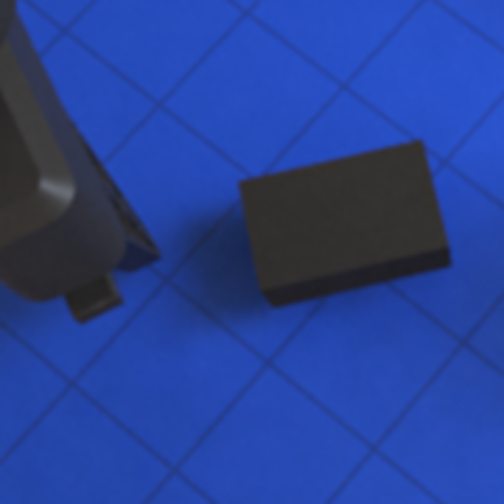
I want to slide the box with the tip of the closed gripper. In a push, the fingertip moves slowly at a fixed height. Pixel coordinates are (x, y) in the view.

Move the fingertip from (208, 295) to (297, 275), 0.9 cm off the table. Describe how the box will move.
It slides, and turns counterclockwise by about 15° (seen from above).
